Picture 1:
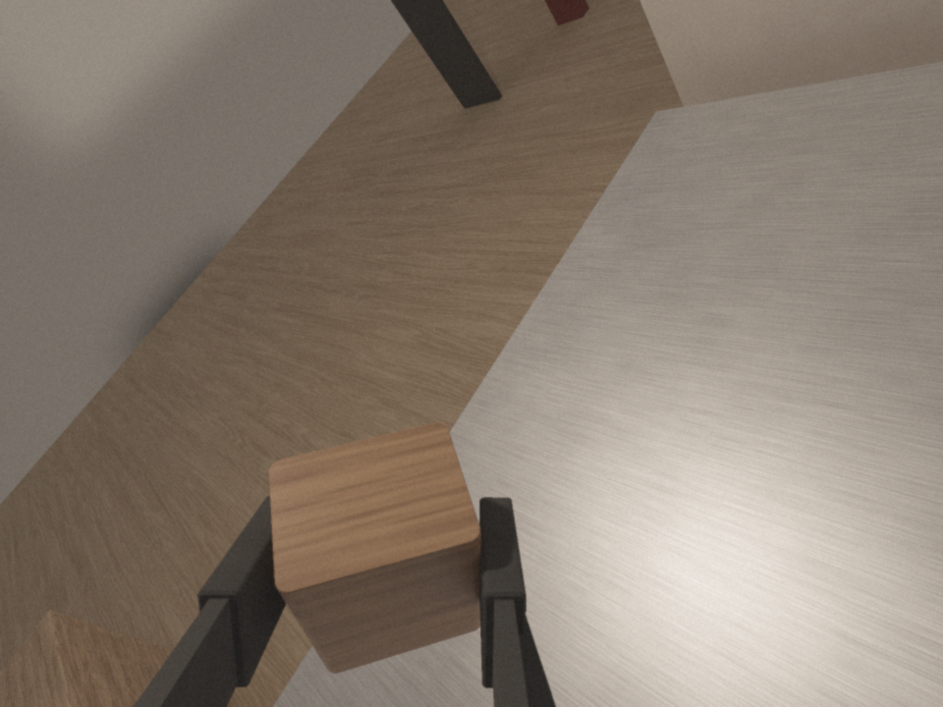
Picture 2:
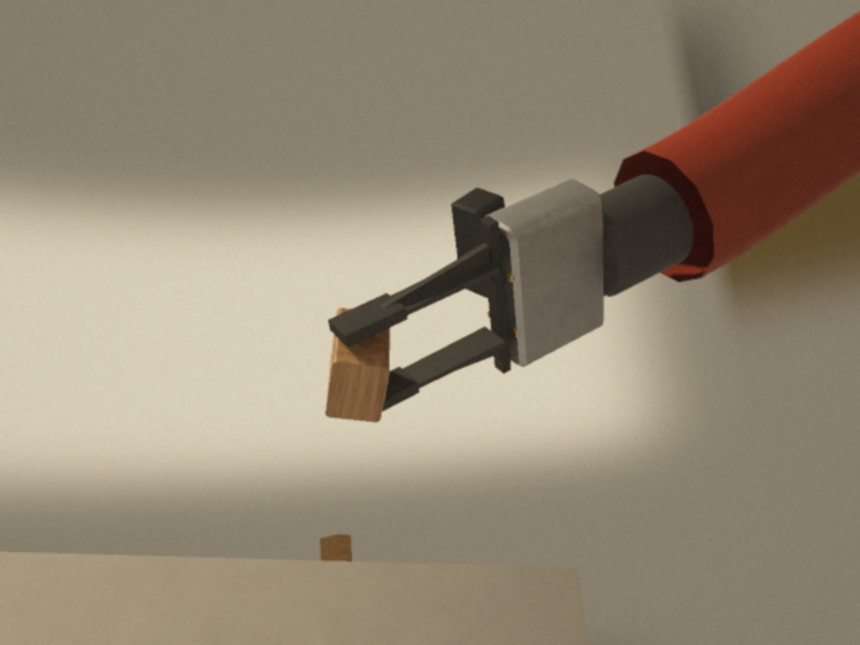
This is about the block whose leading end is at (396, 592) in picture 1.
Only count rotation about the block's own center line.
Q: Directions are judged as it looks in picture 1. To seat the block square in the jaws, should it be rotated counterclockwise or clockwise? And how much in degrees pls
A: 16 degrees clockwise
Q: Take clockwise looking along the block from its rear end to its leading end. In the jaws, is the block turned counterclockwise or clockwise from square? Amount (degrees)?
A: 16 degrees counterclockwise
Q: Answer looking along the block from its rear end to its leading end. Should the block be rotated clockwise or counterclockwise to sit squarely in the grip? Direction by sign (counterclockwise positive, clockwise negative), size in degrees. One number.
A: -16
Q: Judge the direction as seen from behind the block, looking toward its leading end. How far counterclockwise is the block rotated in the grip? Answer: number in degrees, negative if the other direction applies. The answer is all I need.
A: 16
